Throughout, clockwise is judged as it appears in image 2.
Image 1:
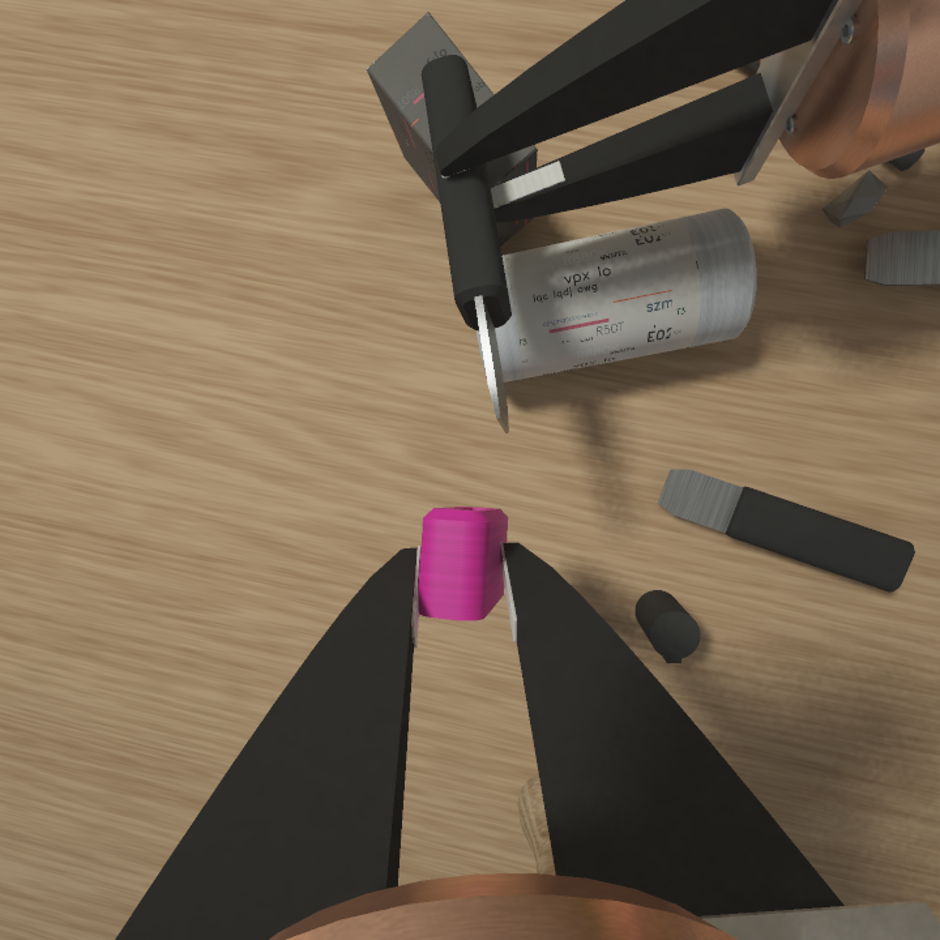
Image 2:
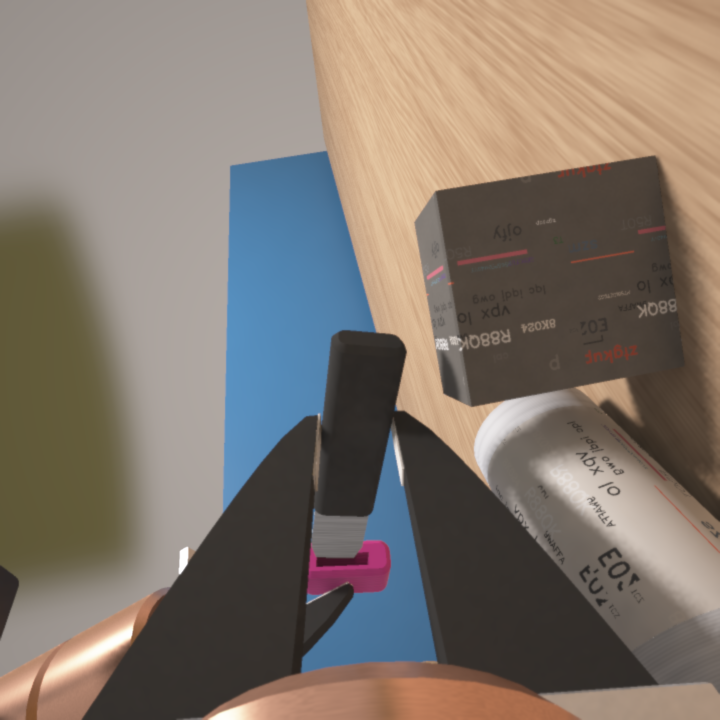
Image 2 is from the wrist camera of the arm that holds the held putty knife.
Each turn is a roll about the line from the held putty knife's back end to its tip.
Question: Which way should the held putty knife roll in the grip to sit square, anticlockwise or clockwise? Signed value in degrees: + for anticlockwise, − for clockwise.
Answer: -2
